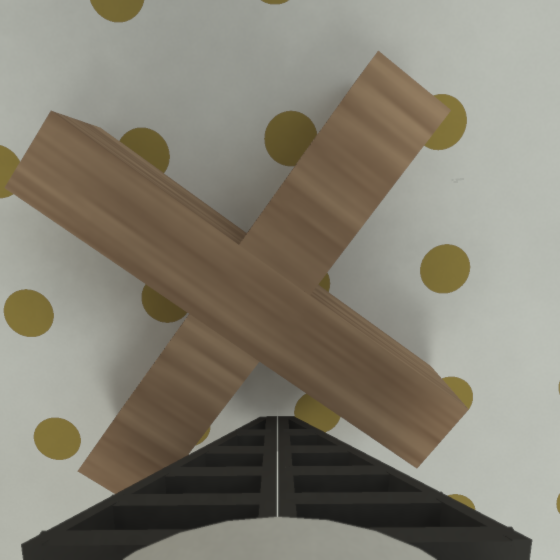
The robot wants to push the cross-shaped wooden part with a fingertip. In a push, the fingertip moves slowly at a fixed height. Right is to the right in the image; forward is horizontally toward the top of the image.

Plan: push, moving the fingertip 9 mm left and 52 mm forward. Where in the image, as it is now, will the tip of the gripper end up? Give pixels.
(237, 236)

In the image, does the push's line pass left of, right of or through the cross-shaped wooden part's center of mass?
Through it

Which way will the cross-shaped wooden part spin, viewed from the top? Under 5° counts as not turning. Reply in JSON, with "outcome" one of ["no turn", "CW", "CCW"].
{"outcome": "no turn"}
